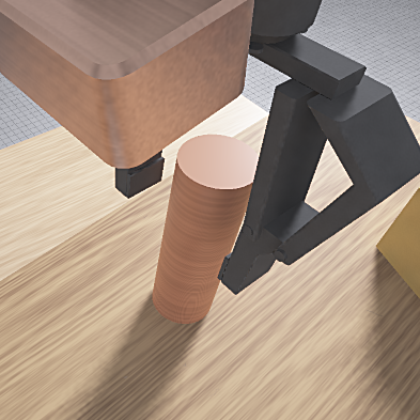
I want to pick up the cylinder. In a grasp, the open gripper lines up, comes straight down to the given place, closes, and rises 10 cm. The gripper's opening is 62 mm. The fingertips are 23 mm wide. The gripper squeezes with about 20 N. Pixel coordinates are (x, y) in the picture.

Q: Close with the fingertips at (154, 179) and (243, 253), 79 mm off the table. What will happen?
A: It's held firmly, and lifts cleanly.
